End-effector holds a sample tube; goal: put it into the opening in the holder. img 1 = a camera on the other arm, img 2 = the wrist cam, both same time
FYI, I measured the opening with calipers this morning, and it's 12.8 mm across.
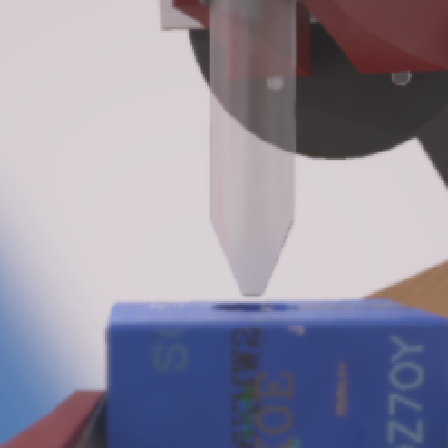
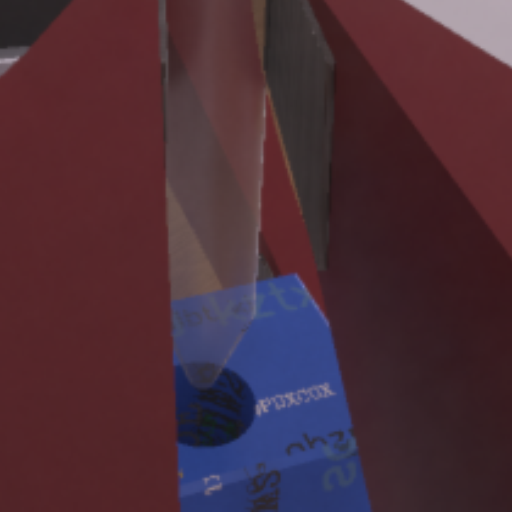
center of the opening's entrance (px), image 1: (254, 307)
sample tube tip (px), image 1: (252, 295)
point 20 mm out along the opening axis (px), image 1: (254, 165)
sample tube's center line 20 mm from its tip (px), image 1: (252, 151)
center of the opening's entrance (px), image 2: (201, 402)
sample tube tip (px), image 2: (201, 379)
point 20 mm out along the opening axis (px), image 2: (206, 259)
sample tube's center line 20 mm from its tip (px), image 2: (207, 236)
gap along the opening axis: 1.8 mm
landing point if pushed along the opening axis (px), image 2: (201, 391)
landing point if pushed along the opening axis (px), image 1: (252, 308)
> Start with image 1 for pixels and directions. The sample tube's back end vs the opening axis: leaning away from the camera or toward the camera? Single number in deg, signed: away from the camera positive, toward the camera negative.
0.0
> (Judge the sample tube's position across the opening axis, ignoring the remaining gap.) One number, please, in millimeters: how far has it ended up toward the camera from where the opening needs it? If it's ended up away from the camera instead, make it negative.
+1.7 mm
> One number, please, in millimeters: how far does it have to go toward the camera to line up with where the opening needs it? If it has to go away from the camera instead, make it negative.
-1.7 mm
